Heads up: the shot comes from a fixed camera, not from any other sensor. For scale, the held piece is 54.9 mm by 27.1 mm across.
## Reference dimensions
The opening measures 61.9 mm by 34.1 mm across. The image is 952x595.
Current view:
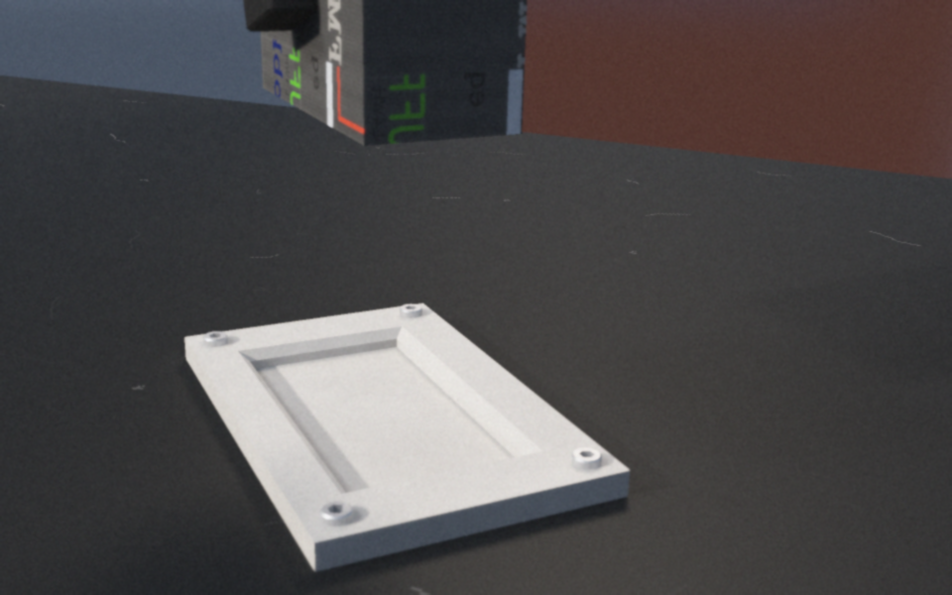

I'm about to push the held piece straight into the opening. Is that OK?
No. Move the held piece 2.8 mm away from the camera. Then guide it straight in.
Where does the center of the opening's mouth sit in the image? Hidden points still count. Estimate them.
(376, 396)
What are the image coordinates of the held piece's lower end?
(380, 109)
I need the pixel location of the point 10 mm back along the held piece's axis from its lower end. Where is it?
(380, 51)
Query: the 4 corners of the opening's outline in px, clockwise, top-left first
(249, 352), (397, 330), (527, 448), (348, 486)
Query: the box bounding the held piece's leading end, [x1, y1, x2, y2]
[262, 81, 521, 145]
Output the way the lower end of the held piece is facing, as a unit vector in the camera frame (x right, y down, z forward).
[-0.02, 0.94, 0.34]
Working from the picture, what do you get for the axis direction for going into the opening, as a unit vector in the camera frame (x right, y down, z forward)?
[-0.03, 0.94, 0.34]
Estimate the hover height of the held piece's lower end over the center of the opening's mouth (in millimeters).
57.2
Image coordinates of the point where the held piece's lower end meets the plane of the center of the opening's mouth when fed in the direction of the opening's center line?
(381, 402)
